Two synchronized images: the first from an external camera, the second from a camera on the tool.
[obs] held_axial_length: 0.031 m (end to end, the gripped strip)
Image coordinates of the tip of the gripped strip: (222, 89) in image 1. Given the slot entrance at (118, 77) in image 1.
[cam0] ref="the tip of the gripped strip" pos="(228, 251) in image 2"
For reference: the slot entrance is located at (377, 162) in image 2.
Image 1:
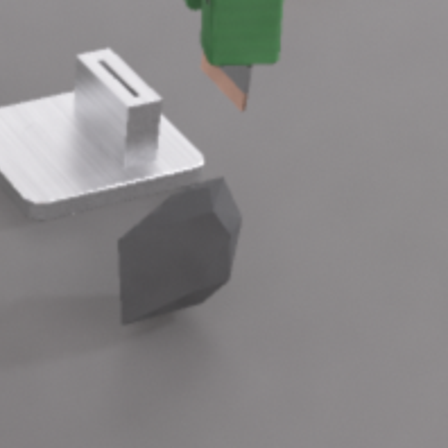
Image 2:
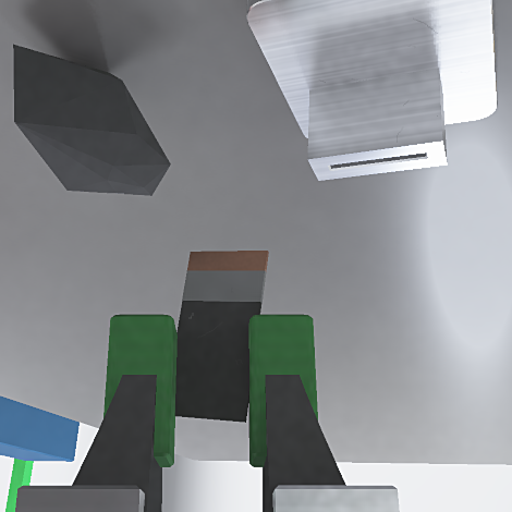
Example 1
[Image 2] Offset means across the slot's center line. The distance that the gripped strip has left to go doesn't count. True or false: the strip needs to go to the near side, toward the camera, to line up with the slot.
True
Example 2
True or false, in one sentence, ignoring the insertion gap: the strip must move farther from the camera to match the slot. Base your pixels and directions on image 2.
False, it must not move farther from the camera.
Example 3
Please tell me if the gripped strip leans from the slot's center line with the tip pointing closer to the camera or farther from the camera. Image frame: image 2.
closer
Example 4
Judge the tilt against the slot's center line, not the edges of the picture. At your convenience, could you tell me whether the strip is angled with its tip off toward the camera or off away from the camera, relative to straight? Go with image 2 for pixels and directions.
Toward
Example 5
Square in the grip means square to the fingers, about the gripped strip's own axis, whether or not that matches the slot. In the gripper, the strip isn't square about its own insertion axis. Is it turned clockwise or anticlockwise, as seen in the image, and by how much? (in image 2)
anticlockwise, 21°
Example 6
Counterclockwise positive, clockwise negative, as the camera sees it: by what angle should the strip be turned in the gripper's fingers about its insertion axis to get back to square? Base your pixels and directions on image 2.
-21°
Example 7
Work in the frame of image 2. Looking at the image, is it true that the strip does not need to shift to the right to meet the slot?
No
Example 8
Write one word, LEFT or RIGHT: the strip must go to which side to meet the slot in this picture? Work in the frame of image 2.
RIGHT
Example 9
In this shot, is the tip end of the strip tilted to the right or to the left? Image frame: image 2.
It's tilted to the right.
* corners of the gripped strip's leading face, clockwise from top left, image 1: (200, 67), (204, 67), (245, 110), (241, 111)
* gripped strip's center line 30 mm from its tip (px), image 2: (204, 410)
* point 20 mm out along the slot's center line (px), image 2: (378, 269)
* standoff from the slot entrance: 11 mm
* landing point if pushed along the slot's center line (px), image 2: (232, 198)
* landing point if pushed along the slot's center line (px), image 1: (217, 139)
